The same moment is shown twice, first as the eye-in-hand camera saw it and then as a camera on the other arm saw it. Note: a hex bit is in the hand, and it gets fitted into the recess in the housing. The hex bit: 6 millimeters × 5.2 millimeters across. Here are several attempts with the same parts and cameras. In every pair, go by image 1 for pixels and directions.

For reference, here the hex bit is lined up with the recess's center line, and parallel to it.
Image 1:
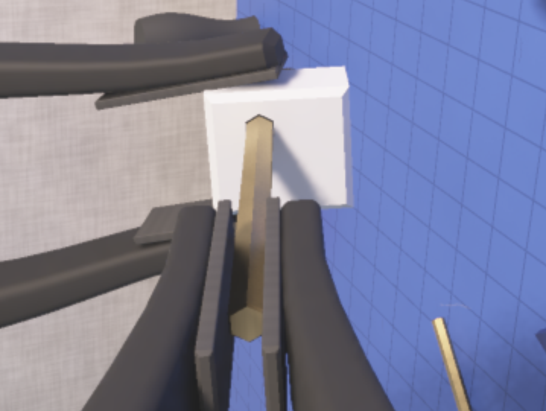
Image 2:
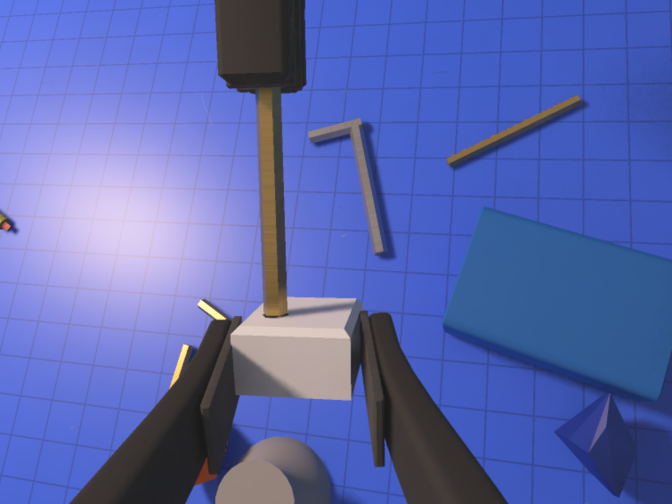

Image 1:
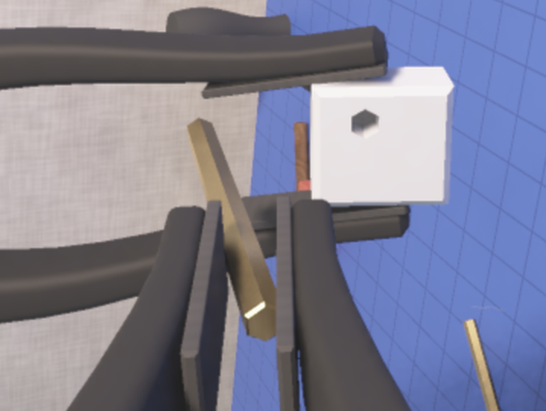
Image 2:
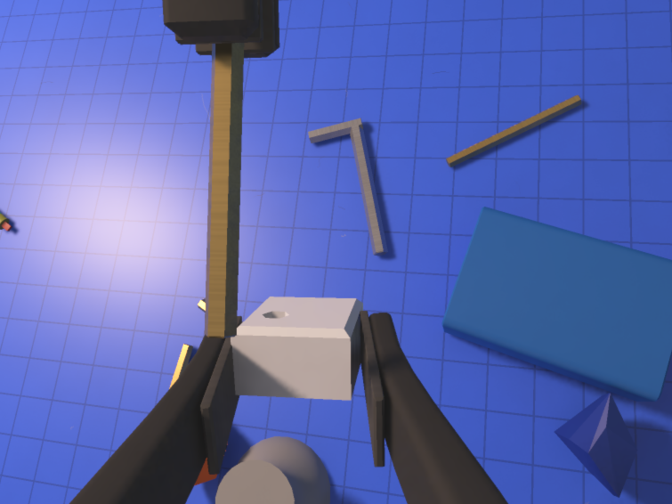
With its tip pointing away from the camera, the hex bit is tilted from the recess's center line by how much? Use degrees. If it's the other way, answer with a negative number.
0
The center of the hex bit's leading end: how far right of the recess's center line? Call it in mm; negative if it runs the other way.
-34
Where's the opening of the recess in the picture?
(365, 123)

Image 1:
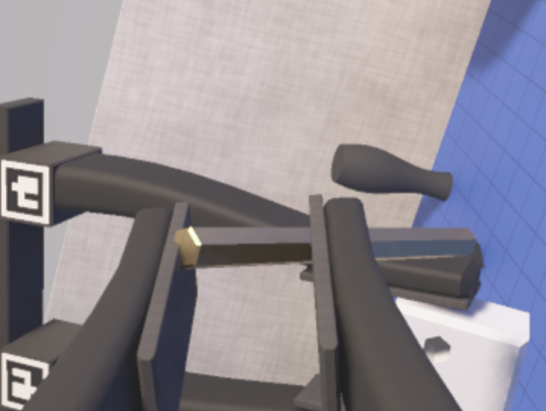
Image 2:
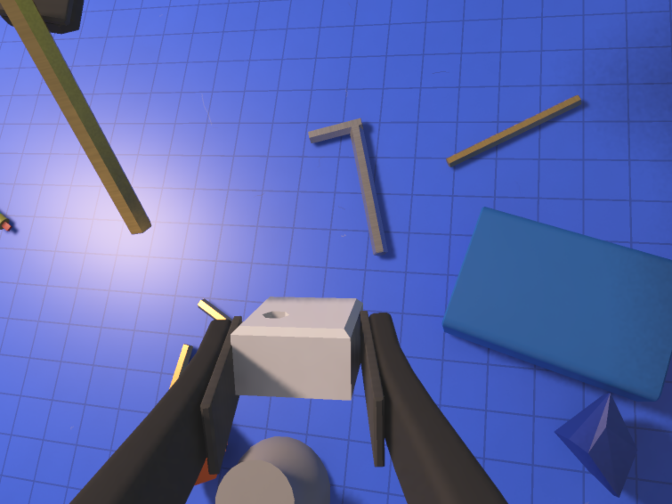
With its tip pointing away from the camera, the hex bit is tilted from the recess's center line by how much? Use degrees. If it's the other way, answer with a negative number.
10
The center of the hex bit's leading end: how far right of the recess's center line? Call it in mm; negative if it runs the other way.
1
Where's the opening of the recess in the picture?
(436, 349)

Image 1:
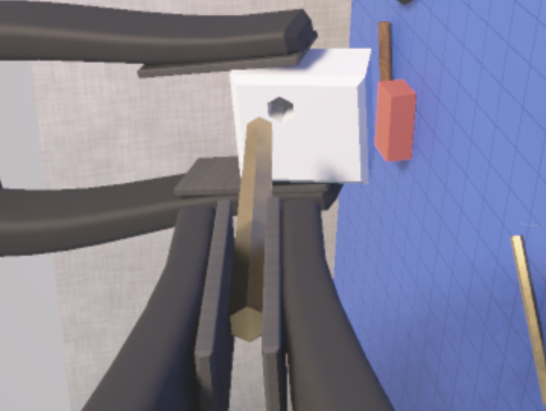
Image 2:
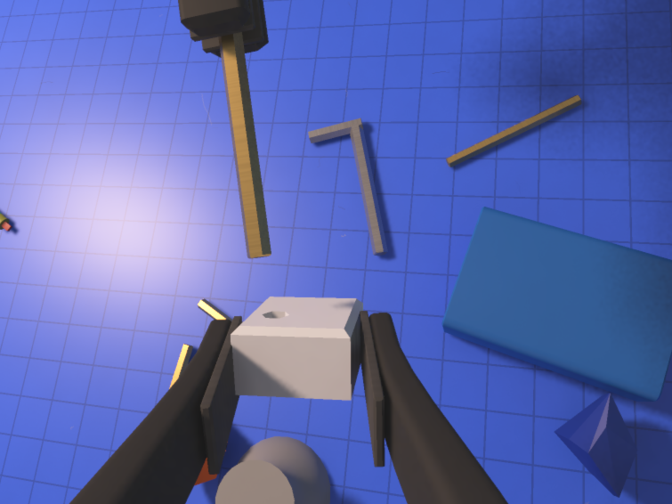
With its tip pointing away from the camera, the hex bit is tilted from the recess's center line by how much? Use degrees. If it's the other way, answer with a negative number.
12
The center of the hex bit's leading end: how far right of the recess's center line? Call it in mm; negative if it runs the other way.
-3
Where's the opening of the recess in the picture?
(280, 109)

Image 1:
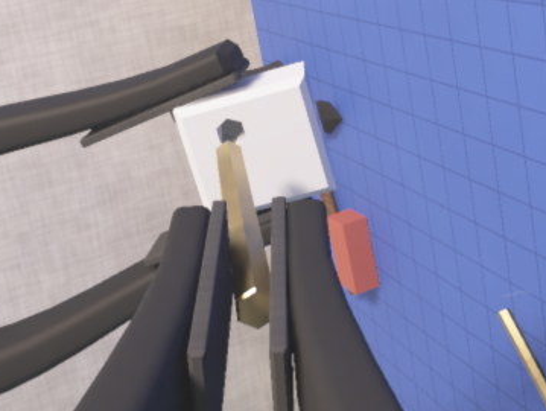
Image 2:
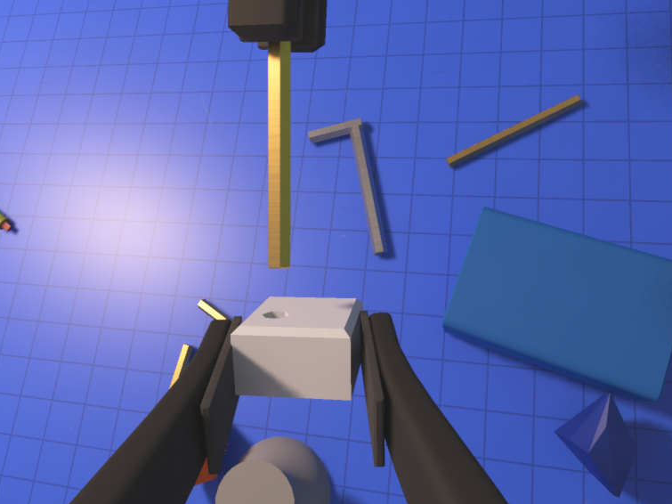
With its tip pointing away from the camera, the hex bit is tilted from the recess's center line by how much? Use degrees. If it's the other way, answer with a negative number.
4
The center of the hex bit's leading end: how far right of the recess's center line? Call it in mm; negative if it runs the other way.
1
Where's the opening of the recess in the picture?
(230, 132)
